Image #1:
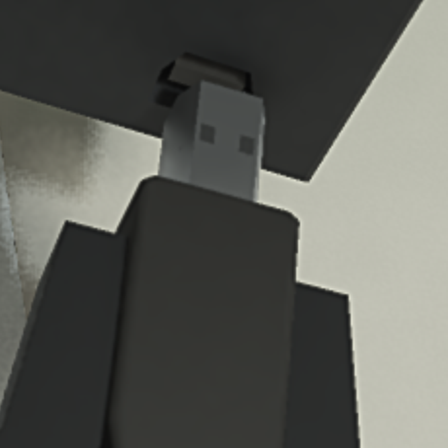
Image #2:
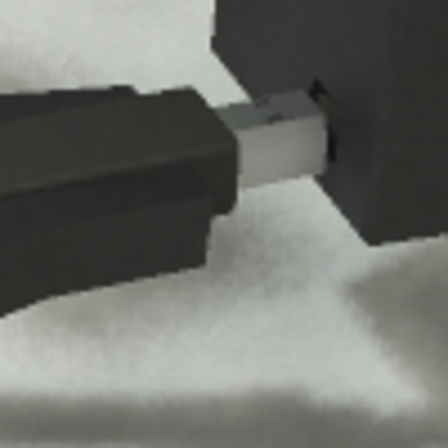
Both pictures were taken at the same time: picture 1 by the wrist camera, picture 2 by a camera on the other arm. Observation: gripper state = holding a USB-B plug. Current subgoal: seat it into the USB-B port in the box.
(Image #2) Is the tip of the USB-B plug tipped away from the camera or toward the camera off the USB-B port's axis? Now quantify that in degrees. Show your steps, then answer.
Tip at (313, 128)
30 mm back along its center line: (65, 178)
If it were straight, that would be at (63, 165)
The difference has a component of 0.0 px away from the camera
At about 2.85 px/mm, that's 0.0 / 2.85 = 0.0 mm
Its back end leans asin(0.0 / 30) = 0° that way
Answer: 0 degrees
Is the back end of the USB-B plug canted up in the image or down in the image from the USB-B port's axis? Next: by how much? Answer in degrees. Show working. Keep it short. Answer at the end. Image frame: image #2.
Tip at (313, 128)
30 mm back along its center line: (65, 178)
If it were straight, that would be at (63, 165)
The difference has a component of 12.3 px down in the image
At about 8.81 px/mm, that's 12.3 / 8.81 = 1.4 mm
Its back end leans asin(1.4 / 30) = 3° that way, so its tip points up in the image
Answer: 3 degrees down
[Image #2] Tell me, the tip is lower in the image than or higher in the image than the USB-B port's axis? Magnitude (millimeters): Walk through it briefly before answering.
Tip at (313, 128), USB-B port at (322, 118)
Gap along the axis ≈ 1.8 mm
Pushed straight in, it lands at (328, 125)
Its miss has a component of 8.4 px down in the image
Scale that way ≈ 8.69 px/mm
Offset = 8.4 / 8.69 = 1.0 mm
Answer: 1.0 mm lower
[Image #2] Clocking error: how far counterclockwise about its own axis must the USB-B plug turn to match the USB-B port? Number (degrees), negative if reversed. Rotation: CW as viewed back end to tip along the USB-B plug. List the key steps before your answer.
Across its tip, its midline runs from (310, 154) to (315, 101)
Matched to the USB-B port, that would run from (310, 154) to (315, 101)
So it's rolled about 0°
Answer: 0
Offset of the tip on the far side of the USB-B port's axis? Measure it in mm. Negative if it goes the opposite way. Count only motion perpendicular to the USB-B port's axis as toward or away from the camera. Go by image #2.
-1.2
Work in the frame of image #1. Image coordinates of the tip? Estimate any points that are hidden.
(219, 110)
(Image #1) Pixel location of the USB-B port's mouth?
(205, 89)
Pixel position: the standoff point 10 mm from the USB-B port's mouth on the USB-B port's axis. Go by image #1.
(193, 176)
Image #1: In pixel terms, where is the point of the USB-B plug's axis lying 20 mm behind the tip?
(199, 301)
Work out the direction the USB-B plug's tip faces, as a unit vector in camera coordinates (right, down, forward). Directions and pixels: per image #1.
[0.00, -0.88, 0.48]
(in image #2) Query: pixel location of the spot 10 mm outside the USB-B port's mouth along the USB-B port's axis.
(240, 130)
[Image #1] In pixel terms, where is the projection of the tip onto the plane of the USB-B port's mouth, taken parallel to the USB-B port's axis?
(221, 95)
